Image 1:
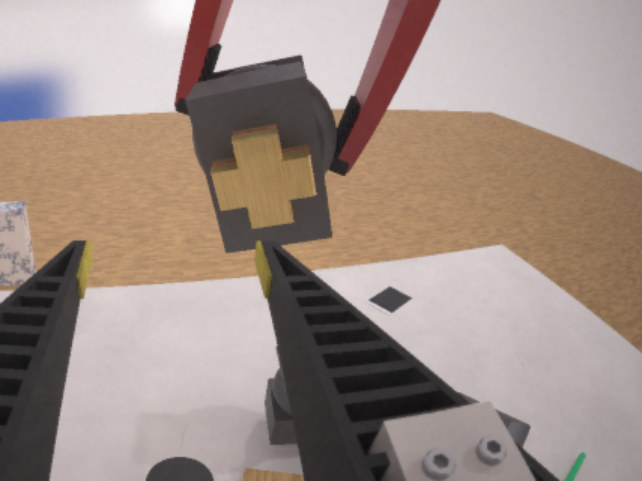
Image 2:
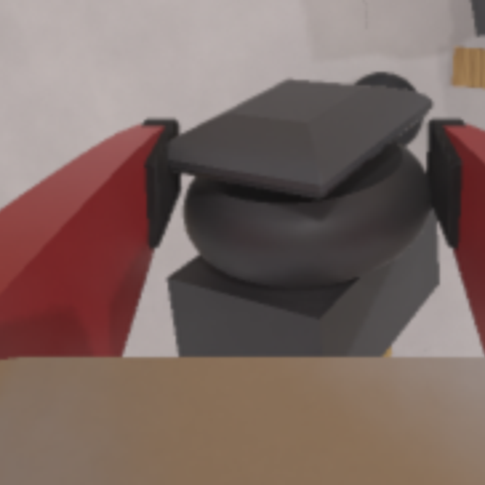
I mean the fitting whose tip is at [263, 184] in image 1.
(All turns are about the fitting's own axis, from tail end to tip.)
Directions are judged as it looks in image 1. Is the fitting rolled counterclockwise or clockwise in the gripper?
Counterclockwise
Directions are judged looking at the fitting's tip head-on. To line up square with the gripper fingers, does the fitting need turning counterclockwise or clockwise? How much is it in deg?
Clockwise, 32°
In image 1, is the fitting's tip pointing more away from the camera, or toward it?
Toward
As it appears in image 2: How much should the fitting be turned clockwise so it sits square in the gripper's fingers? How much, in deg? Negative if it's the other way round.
-32
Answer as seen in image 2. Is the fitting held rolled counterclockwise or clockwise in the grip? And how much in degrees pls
Clockwise, 32°
